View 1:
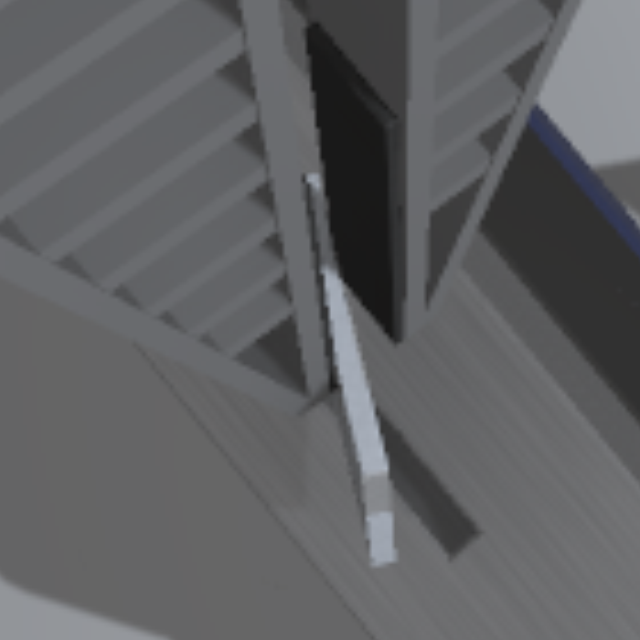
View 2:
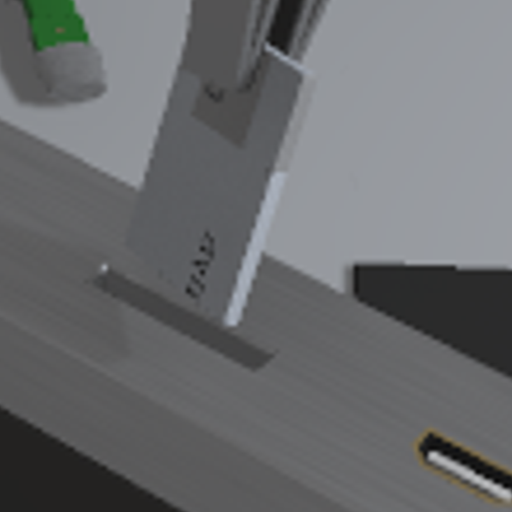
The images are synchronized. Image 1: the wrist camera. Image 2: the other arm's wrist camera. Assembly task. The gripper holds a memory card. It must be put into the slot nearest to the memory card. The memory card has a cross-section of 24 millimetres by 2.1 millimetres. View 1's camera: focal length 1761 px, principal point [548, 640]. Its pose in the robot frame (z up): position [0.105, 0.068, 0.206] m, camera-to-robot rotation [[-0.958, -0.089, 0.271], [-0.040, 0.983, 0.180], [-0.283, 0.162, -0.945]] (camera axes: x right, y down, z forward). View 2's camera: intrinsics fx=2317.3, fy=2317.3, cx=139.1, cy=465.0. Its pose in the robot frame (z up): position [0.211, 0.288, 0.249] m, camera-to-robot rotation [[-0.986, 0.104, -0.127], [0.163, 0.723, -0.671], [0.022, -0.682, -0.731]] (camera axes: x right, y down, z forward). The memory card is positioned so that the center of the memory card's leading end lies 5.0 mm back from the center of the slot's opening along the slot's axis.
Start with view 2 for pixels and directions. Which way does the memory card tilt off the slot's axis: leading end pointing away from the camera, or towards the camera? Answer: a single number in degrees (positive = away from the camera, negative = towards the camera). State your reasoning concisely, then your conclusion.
If it were straight, the memory card would be seen about 48° from end-on
It's seen about 72° from end-on
Its rear end leans 72 - 48 = 24° away from the camera, so its leading end points towards the camera
So: -24

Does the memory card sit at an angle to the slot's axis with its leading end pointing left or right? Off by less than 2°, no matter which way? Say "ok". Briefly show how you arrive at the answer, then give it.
Leading end at [178, 285]
20 mm back along its center line: [225, 134]
If it were straight, that would be at [184, 159]
The difference has a component of 41.0 px right
At about 8.37 px/mm, that's 41.0 / 8.37 = 4.9 mm
Its rear end leans asin(4.9 / 20) = 14° that way, so its leading end points left
So: left

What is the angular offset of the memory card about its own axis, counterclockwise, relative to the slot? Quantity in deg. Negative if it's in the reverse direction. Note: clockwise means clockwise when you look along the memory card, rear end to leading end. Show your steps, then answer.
Across its leading end, its midline runs from [171, 284] to [185, 285]
Matched to the slot, that would run from [174, 286] to [182, 284]
So it's rolled about 25° clockwise
So: -25

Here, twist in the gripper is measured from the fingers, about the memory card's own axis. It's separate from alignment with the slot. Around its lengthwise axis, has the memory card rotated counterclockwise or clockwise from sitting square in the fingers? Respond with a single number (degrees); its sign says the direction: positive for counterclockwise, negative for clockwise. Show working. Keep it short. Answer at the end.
Across its leading end, its midline runs from [171, 284] to [185, 285]
Square in the fingers, that would run from [174, 286] to [182, 284]
So it's rolled about 25° clockwise
So: -25

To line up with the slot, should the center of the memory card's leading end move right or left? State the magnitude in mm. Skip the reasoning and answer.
0.3 mm right

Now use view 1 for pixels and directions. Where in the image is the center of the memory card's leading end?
[354, 440]

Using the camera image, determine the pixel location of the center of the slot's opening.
[376, 440]

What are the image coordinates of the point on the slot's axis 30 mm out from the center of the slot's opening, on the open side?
[234, 461]

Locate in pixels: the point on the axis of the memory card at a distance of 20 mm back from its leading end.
[345, 373]

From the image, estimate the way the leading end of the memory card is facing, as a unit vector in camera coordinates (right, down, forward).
[-0.07, 0.16, 0.98]

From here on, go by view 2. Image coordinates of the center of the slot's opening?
[179, 315]

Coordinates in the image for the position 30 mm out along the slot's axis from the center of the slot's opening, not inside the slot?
[188, 127]

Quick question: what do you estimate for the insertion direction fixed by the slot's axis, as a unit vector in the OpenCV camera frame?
[-0.02, 0.68, 0.73]

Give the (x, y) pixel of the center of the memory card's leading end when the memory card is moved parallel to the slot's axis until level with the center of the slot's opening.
[177, 314]

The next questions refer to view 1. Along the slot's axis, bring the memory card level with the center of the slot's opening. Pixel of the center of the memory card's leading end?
[374, 437]
